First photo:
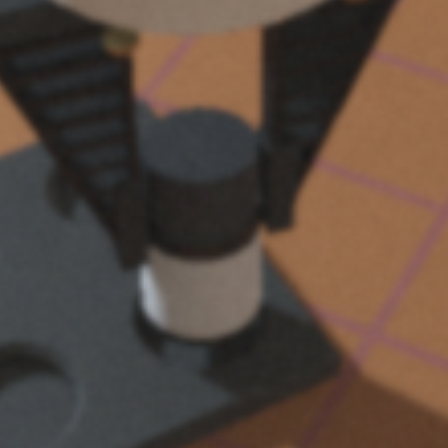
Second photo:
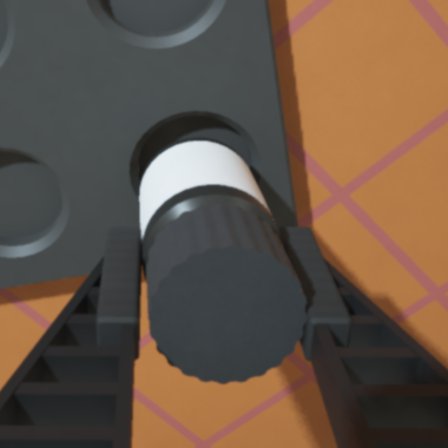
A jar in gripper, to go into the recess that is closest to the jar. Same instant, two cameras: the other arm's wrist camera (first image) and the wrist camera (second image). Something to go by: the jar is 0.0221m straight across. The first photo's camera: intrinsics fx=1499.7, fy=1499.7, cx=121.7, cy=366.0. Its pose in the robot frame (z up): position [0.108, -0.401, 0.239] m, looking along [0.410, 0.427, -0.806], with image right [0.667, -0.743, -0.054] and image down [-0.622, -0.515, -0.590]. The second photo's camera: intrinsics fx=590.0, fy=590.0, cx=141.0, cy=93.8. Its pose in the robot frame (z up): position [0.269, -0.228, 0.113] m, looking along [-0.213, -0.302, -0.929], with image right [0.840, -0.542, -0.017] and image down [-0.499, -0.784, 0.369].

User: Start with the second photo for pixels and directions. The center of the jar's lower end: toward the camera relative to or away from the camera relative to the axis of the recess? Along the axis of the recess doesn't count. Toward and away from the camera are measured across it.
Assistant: away
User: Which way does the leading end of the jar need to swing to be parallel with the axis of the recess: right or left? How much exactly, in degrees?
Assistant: right, 3°
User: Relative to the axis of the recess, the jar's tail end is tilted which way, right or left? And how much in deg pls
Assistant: right, 3°
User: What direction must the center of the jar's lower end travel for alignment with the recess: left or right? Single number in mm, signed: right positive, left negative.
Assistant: 0
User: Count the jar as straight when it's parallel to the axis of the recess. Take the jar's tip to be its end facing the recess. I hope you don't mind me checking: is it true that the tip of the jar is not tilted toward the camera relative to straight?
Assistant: Yes
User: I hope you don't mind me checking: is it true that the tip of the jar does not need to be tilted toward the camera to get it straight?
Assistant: No
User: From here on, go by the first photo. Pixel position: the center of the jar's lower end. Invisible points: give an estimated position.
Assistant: (202, 312)
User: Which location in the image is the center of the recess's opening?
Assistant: (200, 315)
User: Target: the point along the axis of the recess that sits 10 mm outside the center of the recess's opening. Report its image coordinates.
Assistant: (199, 283)
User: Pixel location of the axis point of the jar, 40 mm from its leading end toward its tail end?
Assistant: (199, 150)
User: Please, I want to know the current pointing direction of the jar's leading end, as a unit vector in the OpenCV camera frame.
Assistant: [0.05, 0.68, 0.73]
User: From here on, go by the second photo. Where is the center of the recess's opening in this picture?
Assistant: (195, 171)
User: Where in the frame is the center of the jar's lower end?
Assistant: (195, 186)
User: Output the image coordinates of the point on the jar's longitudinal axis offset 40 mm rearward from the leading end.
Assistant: (225, 310)
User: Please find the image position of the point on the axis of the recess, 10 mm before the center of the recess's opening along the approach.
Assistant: (198, 197)
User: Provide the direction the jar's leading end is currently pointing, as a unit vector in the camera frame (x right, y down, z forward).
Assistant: [-0.01, -0.26, 0.96]
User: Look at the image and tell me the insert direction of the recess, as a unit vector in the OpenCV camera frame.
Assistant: [0.02, -0.37, 0.93]
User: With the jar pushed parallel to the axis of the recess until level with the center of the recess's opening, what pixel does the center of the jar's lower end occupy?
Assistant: (194, 178)
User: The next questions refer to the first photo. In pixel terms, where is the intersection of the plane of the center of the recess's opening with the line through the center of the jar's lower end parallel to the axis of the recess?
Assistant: (202, 322)
